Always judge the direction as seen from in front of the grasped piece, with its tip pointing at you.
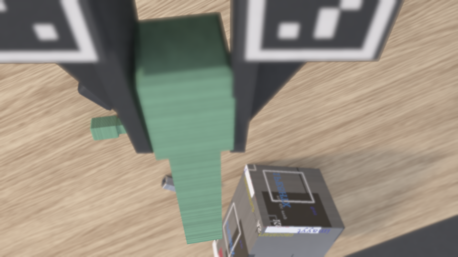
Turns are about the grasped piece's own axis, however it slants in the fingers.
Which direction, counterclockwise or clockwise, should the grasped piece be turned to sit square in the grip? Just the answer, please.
counterclockwise
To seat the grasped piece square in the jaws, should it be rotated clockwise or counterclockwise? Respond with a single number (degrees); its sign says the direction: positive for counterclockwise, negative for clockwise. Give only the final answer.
+9
